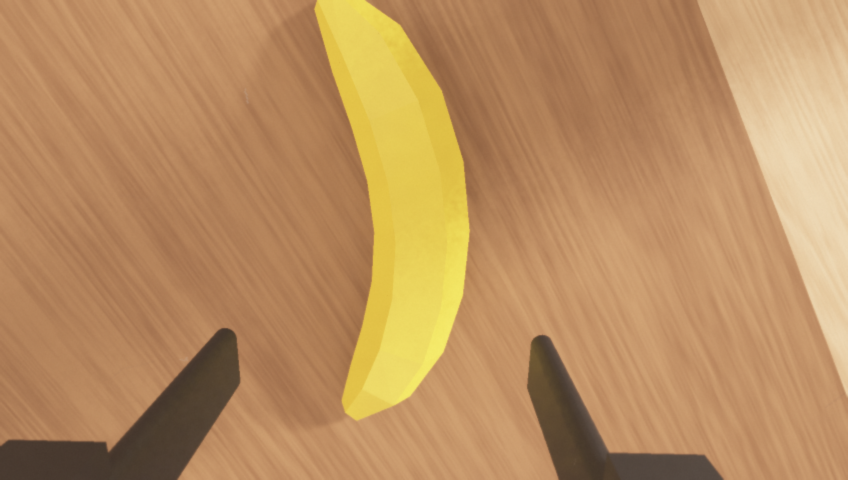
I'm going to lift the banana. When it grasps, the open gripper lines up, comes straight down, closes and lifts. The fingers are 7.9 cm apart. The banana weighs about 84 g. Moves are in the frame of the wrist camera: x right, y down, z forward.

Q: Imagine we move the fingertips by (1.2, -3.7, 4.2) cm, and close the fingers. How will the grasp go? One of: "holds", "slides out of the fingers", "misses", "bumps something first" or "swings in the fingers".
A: holds
